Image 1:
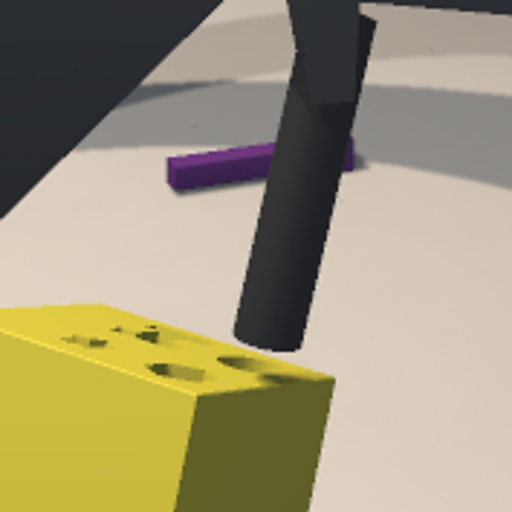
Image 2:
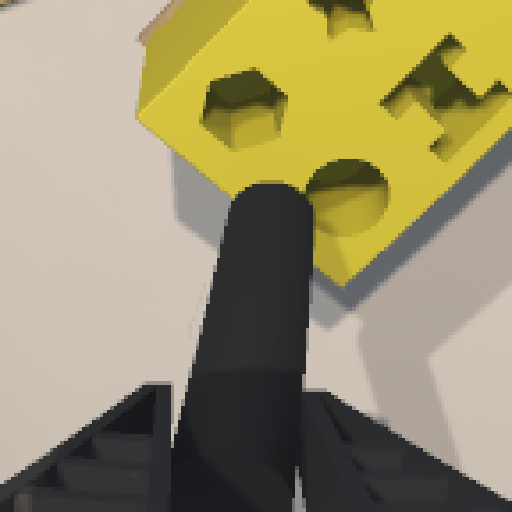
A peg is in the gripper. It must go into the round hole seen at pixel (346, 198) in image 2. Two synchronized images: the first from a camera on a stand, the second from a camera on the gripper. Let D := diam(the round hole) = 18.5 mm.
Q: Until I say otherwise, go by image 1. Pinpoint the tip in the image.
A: (267, 339)

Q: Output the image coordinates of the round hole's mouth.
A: (252, 365)

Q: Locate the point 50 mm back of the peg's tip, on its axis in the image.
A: (310, 151)

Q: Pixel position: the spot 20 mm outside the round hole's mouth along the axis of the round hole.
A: (267, 290)

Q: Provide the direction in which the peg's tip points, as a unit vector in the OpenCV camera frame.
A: [-0.25, 0.95, 0.17]

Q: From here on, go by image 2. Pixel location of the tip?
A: (271, 220)

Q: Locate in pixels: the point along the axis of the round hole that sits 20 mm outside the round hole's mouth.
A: (358, 242)

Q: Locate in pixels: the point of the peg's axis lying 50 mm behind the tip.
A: (250, 358)

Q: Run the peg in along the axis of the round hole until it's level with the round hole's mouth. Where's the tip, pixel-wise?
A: (268, 198)

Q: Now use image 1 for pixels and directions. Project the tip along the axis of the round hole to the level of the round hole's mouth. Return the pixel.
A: (259, 379)

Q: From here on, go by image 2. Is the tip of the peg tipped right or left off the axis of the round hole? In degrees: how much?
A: Right, 6.7 deg

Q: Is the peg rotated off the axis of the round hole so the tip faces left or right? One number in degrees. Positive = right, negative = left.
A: 6.7

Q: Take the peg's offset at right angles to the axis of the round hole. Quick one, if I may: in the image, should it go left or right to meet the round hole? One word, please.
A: right

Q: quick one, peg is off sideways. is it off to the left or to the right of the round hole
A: to the left

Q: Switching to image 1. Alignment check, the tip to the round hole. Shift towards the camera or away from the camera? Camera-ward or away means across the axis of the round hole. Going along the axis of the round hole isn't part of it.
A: Away

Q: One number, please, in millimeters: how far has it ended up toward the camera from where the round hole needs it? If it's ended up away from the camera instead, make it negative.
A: +16.3 mm

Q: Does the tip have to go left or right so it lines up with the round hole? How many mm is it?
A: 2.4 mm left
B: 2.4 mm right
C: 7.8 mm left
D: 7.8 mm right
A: A

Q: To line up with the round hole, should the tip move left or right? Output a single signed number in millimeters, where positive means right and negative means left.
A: -2.4
